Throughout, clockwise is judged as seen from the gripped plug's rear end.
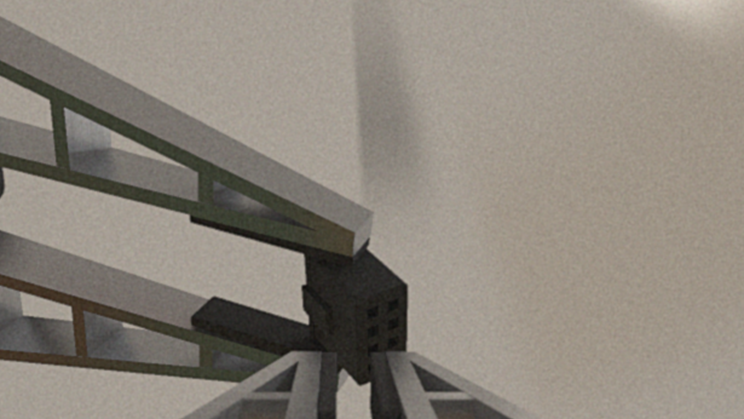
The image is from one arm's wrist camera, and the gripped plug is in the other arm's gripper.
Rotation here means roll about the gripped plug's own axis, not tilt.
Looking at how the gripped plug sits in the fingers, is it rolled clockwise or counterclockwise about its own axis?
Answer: clockwise
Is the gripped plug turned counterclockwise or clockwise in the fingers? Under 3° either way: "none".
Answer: clockwise
